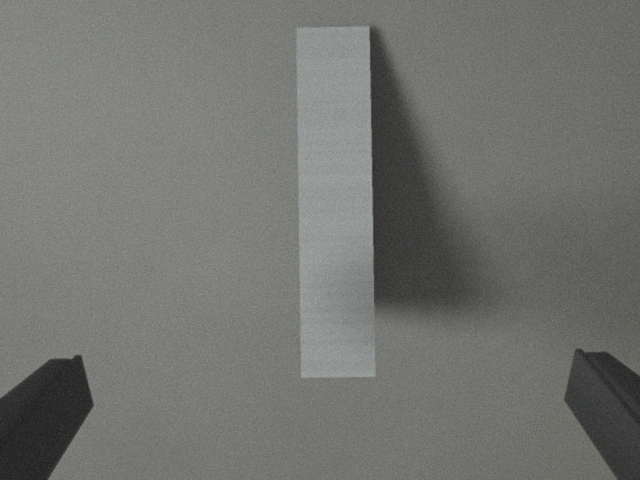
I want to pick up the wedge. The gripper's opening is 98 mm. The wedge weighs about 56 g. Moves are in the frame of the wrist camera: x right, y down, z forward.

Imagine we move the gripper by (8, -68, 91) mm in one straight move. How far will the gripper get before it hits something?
About 97 mm
